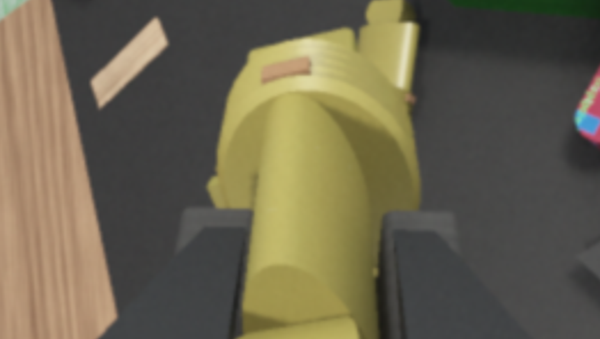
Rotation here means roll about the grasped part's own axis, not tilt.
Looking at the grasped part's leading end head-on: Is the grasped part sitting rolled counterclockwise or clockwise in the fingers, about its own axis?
Clockwise
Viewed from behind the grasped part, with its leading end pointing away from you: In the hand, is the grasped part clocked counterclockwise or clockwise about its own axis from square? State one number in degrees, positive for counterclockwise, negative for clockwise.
+15.3
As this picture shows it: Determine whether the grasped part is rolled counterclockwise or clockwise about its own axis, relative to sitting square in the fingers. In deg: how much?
15.3° counterclockwise
